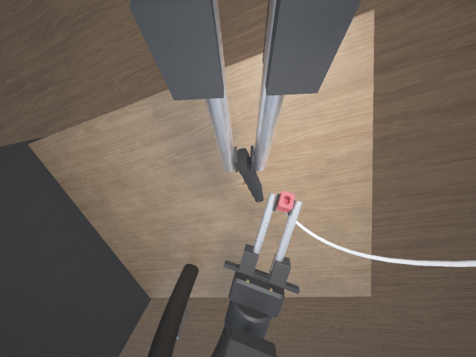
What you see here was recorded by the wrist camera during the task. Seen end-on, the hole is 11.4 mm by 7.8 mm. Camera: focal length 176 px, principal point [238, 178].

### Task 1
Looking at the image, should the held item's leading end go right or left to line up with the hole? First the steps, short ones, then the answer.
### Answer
Tip at [261, 198], hole at [287, 199]
Gap along the axis ≈ 1.6 mm
Pushed straight in, it lands at [261, 198]
Its miss has a component of 25.9 px left
Scale that way ≈ 0.8 px/mm
Offset = 25.9 / 0.8 = 32.4 mm
Answer: Right

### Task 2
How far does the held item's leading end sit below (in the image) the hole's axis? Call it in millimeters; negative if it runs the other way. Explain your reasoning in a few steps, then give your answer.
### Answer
Tip at [261, 198], hole at [287, 199]
Gap along the axis ≈ 1.6 mm
Pushed straight in, it lands at [261, 198]
Its miss has a component of 1.7 px up in the image
Scale that way ≈ 0.78 px/mm
Offset = 1.7 / 0.78 = 2.2 mm
Answer: -2.2

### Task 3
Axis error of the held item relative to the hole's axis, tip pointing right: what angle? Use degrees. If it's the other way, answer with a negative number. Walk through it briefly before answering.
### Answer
Tip at [261, 198]
50 mm back along its center line: [251, 177]
If it were straight, that would be at [265, 185]
The difference has a component of 13.8 px left
At about 1.0 px/mm, that's 13.8 / 1.0 = 13.8 mm
Its rear end leans asin(13.8 / 50) = 16° that way, so its tip points right
Answer: 16

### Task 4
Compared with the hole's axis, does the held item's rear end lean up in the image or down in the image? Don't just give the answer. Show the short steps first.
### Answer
Tip at [261, 198]
50 mm back along its center line: [251, 177]
If it were straight, that would be at [265, 185]
The difference has a component of 9.3 px up in the image
At about 0.93 px/mm, that's 9.3 / 0.93 = 10.0 mm
Its rear end leans asin(10.0 / 50) = 12° that way, so its tip points down in the image
Answer: Up
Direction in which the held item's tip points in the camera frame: [0.31, 0.52, 0.80]
